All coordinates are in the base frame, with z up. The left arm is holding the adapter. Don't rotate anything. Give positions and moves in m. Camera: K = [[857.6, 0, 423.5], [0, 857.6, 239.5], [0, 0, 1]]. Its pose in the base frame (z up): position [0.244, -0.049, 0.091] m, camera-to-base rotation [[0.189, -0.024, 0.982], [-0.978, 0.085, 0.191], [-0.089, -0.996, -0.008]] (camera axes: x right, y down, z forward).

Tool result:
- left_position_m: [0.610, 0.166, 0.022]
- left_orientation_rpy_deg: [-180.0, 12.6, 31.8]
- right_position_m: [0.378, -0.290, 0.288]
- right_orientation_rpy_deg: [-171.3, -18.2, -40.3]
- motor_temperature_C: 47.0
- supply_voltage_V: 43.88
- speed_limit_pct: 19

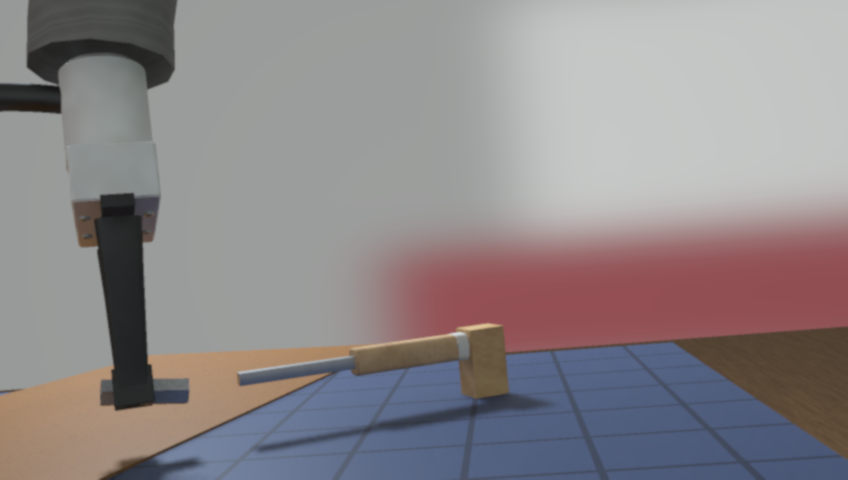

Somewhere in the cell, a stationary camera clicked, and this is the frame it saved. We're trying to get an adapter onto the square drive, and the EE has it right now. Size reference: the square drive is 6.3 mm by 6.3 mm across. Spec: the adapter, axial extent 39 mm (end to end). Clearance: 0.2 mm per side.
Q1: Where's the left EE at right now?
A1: [0.610, 0.166, 0.022]
